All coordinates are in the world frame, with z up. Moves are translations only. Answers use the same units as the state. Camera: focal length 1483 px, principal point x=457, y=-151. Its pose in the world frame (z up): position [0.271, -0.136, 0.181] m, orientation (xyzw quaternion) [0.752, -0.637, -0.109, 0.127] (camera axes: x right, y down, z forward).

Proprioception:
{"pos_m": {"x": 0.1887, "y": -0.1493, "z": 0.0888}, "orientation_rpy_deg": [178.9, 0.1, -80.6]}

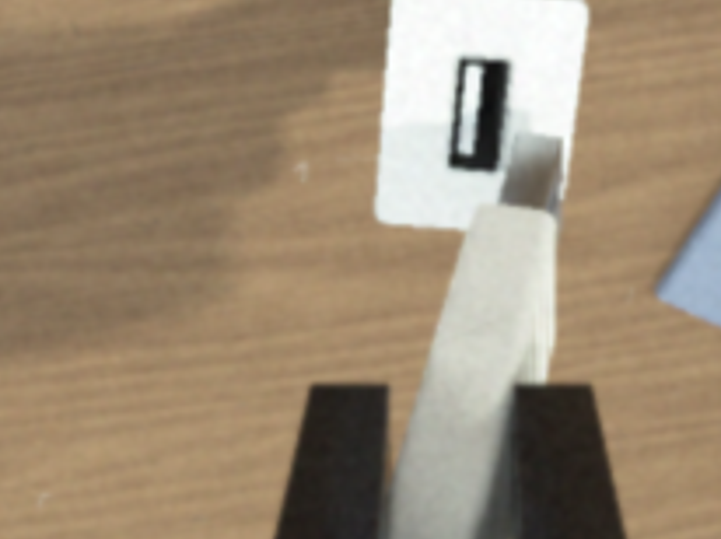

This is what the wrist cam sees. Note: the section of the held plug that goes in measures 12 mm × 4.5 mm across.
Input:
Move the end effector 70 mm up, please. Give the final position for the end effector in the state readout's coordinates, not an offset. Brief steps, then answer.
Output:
Now at {"x": 0.1887, "y": -0.1493, "z": 0.0888}
Move by {"x": 0.0000, "y": 0.0000, "z": 0.0700}
x: 0.1887 + 0.0000 = 0.1887
y: -0.1493 + 0.0000 = -0.1493
z: 0.0888 + 0.0700 = 0.1588
=> {"x": 0.1887, "y": -0.1493, "z": 0.1588}

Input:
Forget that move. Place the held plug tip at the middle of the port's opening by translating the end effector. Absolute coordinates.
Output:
{"x": 0.1919, "y": -0.1429, "z": 0.0840}
